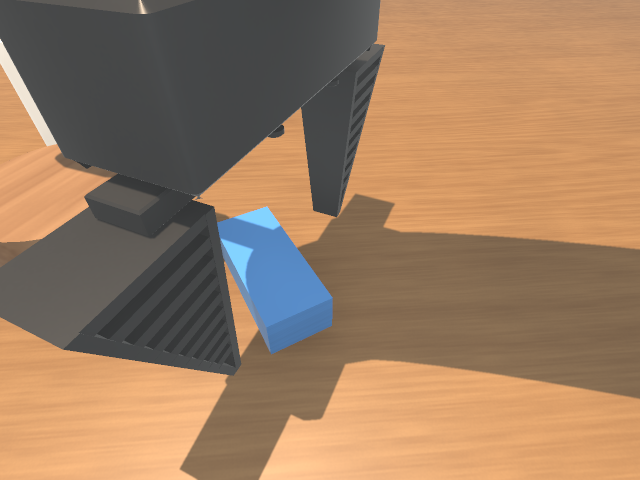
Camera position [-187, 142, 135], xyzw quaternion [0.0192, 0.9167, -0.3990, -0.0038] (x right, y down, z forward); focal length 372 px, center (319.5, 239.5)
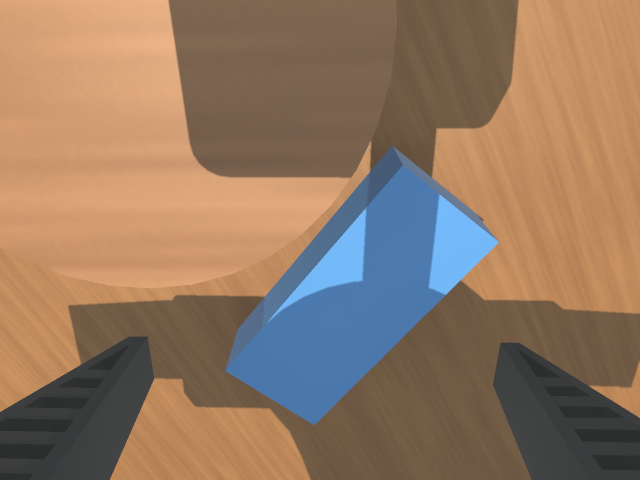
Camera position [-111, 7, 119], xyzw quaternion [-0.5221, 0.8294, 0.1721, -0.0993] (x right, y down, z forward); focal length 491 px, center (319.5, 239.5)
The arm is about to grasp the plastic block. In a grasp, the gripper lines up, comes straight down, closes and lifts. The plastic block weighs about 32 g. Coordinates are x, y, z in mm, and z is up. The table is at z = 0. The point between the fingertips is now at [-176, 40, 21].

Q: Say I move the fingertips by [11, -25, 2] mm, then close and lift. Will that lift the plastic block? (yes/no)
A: no
